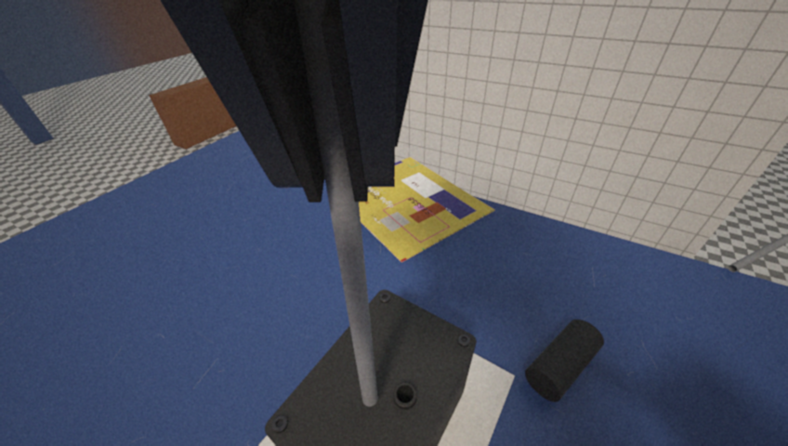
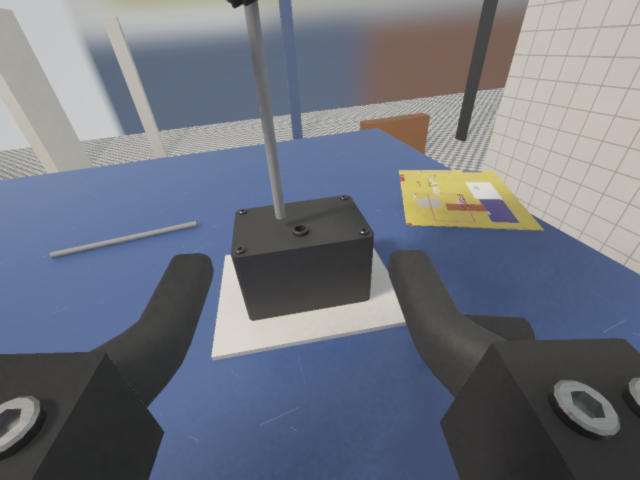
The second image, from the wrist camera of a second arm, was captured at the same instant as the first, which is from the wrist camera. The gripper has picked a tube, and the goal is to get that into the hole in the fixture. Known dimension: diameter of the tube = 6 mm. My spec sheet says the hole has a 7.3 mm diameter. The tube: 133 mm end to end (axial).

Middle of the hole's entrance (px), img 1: [405, 393]
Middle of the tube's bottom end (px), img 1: [370, 398]
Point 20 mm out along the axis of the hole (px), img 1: [404, 371]
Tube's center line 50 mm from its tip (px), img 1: [360, 329]
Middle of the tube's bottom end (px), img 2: [280, 216]
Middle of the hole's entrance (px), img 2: [300, 228]
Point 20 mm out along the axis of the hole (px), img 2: [297, 198]
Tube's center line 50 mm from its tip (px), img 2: [269, 133]
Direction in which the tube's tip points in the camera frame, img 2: [0.06, 0.81, 0.58]
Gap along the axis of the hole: 4 mm
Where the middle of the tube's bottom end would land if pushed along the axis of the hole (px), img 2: [281, 222]
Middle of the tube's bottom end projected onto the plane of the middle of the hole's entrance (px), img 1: [370, 402]
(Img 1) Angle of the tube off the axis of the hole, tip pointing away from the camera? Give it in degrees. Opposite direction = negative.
0
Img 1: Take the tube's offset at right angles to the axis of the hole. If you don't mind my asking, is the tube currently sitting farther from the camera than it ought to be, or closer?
closer
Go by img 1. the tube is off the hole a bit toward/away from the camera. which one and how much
toward, 2 mm
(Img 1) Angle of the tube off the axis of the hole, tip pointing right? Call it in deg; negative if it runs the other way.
-1
